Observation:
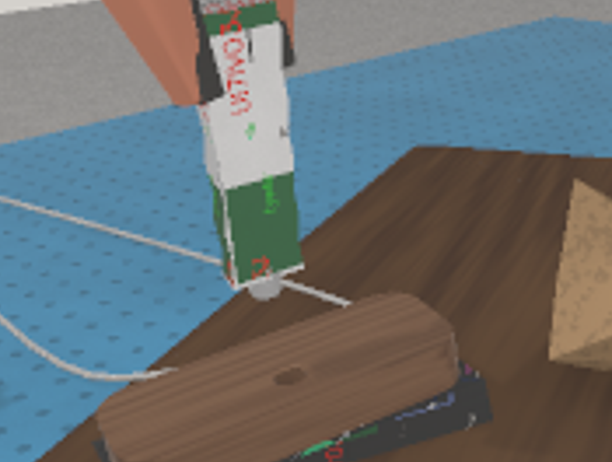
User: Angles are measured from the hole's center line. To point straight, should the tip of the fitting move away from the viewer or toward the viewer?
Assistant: toward

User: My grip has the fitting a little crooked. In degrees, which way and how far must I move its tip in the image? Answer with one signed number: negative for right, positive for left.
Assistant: -4.8°

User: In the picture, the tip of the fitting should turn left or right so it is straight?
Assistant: right

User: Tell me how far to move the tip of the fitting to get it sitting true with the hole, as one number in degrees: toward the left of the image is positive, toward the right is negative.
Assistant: -4.8°
